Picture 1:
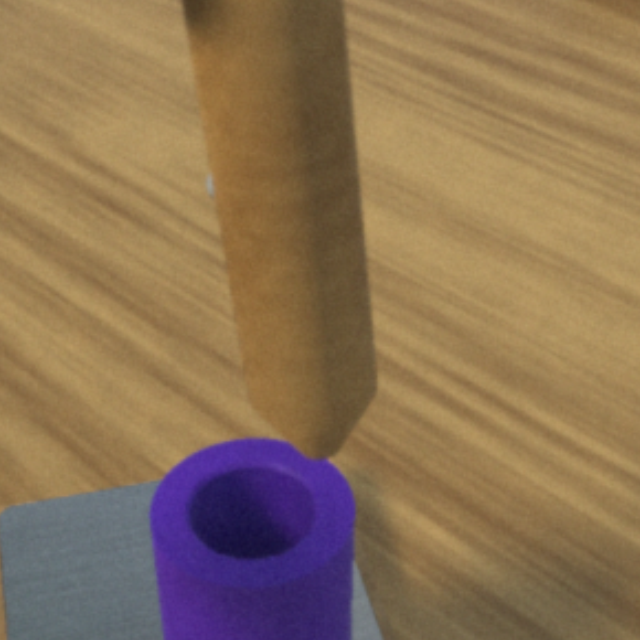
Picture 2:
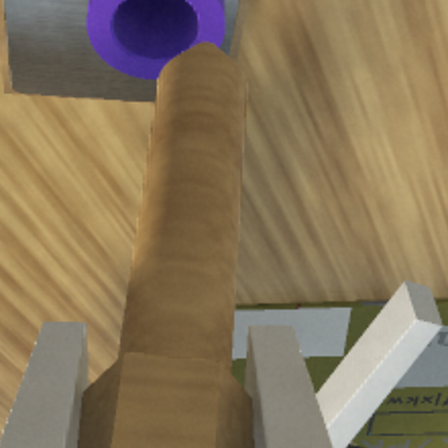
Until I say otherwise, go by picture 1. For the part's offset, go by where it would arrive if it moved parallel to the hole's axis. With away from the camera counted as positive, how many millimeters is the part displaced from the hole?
3.0 mm
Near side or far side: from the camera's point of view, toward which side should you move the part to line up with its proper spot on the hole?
Near side
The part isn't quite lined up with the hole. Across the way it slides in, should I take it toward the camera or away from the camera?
toward
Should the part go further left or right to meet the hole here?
left
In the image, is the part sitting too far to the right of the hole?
Yes
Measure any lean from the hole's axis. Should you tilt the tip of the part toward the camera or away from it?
away
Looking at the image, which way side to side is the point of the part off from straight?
Right
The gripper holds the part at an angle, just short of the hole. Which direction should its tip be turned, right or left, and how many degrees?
Left, 6 degrees
